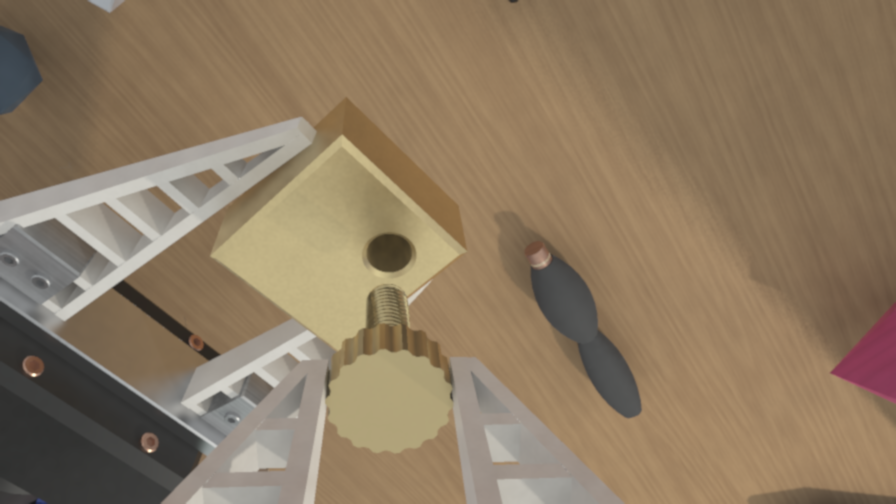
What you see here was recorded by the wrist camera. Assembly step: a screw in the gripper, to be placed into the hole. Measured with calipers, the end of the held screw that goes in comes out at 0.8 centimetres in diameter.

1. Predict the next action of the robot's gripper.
Swing the screw's tail end 6° away from the camera, pivoting on its tip. Shift the screw 0.6 mm right and 4.1 mm toward the camera. Then guide it straight in.

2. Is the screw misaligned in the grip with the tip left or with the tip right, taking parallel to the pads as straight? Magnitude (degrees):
1° left

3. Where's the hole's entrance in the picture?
(389, 255)

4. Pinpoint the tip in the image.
(387, 301)

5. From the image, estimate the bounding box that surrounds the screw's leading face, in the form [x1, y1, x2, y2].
[366, 283, 407, 318]

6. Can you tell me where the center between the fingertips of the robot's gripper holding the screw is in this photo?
(389, 370)

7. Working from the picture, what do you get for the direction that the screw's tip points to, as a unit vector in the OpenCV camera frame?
[-0.08, -0.43, 0.90]

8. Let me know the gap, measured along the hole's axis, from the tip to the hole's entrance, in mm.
9.6

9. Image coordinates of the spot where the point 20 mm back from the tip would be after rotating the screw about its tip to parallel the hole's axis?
(388, 372)

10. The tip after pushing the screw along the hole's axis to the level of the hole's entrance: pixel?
(386, 273)
